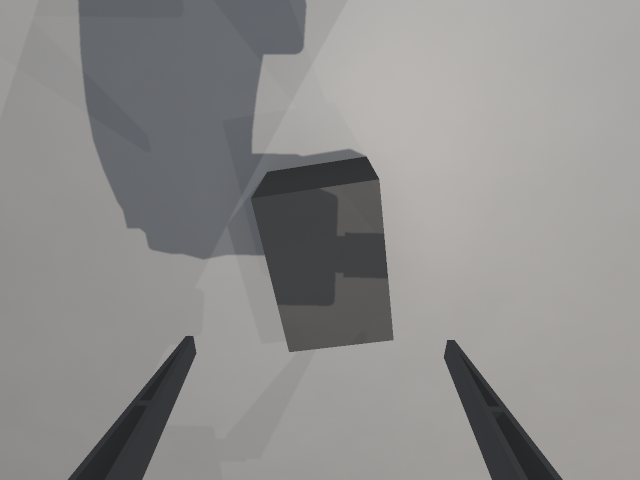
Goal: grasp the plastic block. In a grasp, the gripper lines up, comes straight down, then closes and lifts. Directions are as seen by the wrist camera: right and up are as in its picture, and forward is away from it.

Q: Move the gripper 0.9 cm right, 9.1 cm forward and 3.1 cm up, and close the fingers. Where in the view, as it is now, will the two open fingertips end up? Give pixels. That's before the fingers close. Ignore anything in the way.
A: (262, 250) and (407, 252)

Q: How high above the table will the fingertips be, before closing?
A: 0.4 cm

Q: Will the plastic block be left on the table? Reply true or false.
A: false
